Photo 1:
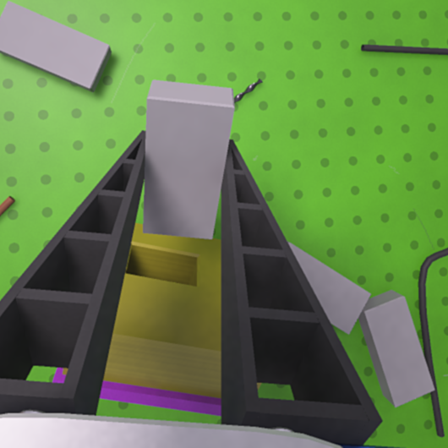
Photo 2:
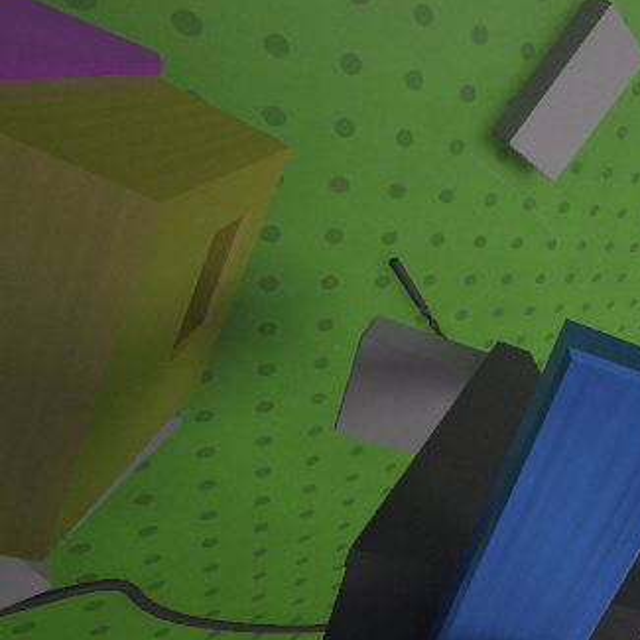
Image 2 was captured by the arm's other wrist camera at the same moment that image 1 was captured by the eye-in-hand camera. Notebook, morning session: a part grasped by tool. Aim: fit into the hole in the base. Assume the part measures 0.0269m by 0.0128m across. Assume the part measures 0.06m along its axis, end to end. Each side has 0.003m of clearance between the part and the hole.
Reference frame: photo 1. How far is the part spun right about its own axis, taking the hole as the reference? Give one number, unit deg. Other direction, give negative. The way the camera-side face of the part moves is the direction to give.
0.0
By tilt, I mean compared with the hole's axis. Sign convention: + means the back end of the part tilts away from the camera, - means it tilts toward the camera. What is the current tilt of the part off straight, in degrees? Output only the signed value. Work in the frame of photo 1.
-7.8
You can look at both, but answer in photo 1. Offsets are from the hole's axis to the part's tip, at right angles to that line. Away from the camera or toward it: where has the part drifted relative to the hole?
Toward it
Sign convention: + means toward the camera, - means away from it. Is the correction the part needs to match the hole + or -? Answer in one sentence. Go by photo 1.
The correction is -.
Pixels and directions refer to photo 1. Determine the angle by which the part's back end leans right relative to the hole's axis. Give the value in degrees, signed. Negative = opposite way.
-7.2
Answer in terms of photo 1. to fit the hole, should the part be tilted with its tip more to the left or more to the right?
left
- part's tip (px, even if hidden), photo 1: [178, 225]
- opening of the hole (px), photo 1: [163, 263]
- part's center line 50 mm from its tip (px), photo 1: [189, 117]
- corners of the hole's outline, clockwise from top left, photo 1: [132, 243], [198, 255], [197, 284], [125, 271]
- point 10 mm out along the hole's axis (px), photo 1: [168, 247]
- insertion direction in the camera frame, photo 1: [-0.25, 0.86, 0.44]
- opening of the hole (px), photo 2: [211, 284]
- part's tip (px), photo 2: [354, 372]
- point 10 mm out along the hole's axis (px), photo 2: [259, 303]
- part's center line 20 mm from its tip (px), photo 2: [438, 398]
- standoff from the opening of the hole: 35.4 mm
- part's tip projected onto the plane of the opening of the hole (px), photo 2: [181, 309]
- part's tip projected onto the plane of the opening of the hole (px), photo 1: [161, 287]
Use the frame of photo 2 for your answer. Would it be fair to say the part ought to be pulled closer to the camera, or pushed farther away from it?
pushed
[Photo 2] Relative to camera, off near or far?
Near
